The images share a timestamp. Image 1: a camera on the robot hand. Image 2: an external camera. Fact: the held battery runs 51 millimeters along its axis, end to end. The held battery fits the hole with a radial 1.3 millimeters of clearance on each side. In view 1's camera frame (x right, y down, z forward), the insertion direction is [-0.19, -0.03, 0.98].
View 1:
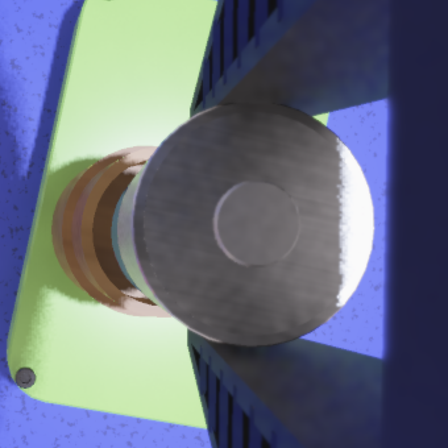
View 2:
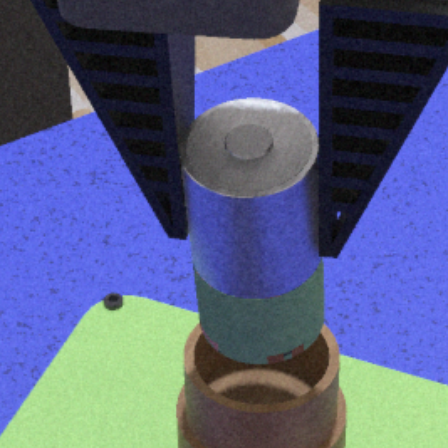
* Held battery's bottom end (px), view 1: (184, 232)
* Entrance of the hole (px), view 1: (166, 232)
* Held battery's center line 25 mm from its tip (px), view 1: (210, 229)
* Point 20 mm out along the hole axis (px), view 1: (196, 233)
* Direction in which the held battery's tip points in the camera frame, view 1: [-0.07, -0.01, 1.00]
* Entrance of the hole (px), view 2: (261, 354)
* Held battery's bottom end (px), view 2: (262, 315)
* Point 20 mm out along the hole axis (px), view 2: (261, 285)
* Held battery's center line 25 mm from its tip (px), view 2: (255, 235)
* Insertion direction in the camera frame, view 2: [0.03, 0.75, 0.66]
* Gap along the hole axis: 11.0 mm
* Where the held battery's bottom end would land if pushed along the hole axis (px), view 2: (261, 352)
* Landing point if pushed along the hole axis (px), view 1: (169, 232)
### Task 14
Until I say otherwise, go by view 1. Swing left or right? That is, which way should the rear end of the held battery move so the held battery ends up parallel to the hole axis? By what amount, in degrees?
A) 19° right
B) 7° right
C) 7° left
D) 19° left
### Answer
B
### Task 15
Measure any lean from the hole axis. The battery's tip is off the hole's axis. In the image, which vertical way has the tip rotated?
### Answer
Down
